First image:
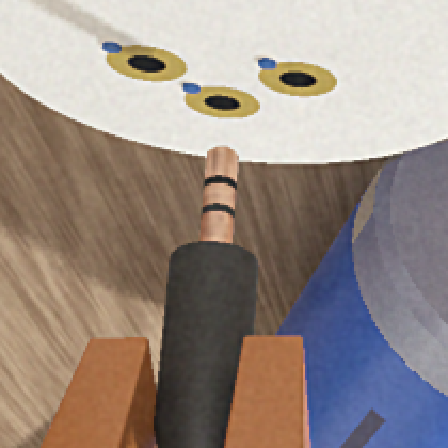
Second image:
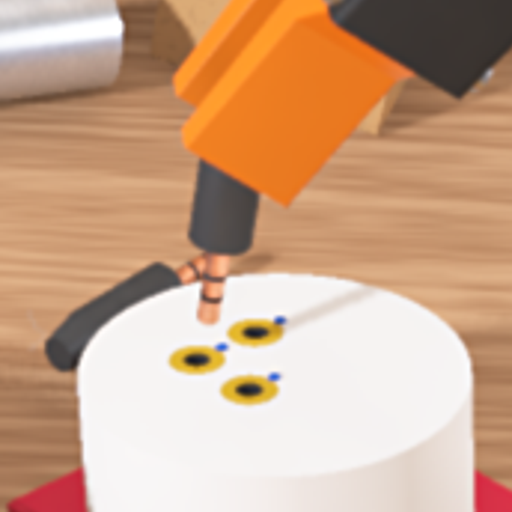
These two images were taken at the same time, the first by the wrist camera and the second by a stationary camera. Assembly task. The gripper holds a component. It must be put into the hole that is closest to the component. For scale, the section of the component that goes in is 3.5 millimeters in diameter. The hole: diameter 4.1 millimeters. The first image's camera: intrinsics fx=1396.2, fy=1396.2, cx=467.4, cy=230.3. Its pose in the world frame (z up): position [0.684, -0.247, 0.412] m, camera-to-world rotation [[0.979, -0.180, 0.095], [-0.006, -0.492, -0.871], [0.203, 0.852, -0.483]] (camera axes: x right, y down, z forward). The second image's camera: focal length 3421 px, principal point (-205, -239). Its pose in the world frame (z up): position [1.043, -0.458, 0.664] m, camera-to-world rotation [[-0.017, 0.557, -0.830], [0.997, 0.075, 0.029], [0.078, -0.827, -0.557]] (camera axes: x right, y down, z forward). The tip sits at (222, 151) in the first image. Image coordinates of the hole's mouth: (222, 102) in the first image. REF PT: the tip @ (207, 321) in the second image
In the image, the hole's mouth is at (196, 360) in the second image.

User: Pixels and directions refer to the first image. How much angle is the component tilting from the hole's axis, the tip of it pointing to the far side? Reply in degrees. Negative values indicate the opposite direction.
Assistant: +10
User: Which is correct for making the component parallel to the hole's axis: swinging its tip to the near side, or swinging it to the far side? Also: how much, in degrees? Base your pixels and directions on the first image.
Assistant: 10° to the near side
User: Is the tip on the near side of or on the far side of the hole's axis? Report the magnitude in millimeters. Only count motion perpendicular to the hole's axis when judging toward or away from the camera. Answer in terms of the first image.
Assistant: 1.9 mm to the near side
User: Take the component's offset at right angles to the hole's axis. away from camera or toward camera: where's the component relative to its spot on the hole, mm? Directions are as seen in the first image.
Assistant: toward camera, 1.9 mm
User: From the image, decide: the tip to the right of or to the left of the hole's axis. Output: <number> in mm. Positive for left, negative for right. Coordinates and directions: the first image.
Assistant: -0.6
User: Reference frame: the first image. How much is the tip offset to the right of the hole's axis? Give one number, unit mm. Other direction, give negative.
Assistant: +0.6
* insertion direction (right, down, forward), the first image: [0.03, -0.94, 0.34]
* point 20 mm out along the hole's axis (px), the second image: (190, 239)
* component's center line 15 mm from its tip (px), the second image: (221, 233)
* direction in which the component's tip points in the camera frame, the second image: [-0.08, 0.91, 0.40]
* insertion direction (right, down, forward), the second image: [0.09, 0.93, 0.35]
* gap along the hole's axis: 6.8 mm
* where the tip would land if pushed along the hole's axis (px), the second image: (209, 362)
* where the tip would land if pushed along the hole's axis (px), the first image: (228, 96)
